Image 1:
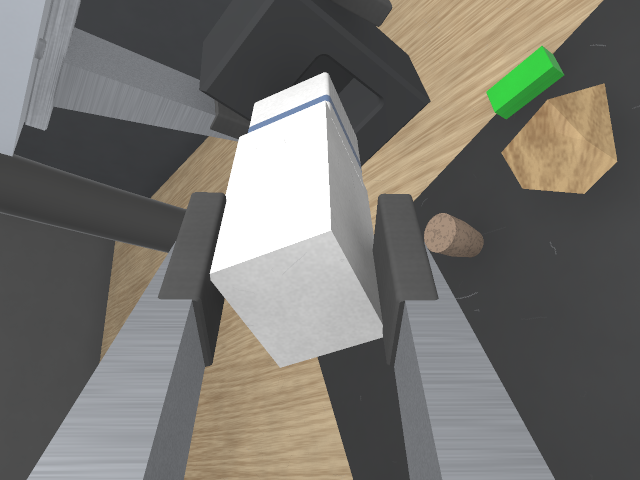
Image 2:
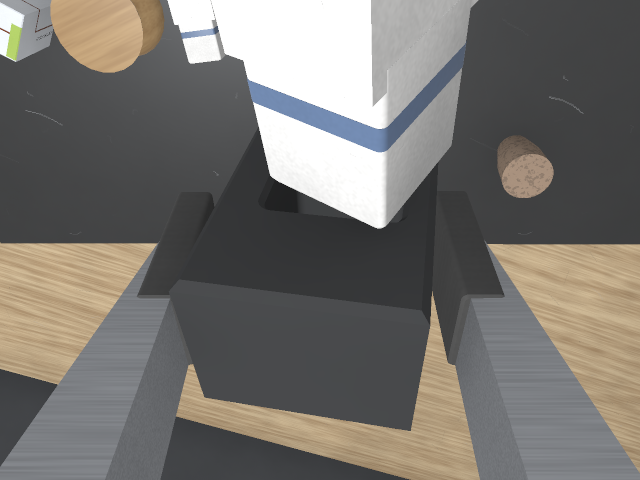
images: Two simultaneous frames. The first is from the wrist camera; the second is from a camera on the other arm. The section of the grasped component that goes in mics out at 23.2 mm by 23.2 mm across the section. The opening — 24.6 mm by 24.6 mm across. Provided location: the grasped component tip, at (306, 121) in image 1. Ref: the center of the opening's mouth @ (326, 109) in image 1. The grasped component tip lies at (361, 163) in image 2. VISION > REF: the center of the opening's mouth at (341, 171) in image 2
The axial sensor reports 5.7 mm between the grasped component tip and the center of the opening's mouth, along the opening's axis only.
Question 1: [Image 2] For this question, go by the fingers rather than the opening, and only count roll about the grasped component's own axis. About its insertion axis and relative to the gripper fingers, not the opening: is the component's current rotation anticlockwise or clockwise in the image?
anticlockwise

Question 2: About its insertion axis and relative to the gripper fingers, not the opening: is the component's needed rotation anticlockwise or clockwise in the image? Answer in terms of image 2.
clockwise

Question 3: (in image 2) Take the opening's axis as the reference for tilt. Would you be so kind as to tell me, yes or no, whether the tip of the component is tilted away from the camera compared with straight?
Yes

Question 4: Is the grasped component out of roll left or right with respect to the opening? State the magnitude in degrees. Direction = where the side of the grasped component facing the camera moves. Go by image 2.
26 degrees left

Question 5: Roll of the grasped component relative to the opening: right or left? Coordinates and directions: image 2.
Left

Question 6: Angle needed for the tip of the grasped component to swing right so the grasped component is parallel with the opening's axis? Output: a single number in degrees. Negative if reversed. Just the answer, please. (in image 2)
-3

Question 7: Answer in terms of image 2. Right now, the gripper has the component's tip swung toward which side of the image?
Right

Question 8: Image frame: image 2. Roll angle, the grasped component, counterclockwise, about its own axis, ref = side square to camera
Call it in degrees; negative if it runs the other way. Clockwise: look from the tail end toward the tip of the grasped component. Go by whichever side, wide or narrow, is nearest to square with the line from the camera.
-35

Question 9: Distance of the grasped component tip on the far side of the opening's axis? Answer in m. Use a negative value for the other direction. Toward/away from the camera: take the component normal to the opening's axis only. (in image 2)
-0.0056

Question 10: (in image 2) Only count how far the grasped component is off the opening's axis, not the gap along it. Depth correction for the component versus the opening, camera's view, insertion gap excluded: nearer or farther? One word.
farther
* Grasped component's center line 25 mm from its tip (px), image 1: (305, 164)
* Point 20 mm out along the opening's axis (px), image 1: (335, 148)
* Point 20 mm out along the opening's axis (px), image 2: (341, 70)
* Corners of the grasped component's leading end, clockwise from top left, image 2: (272, 178), (344, 108), (448, 147), (381, 230)
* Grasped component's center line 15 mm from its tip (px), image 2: (358, 89)
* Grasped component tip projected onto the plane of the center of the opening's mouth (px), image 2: (360, 189)
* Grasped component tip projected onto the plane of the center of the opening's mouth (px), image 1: (304, 110)
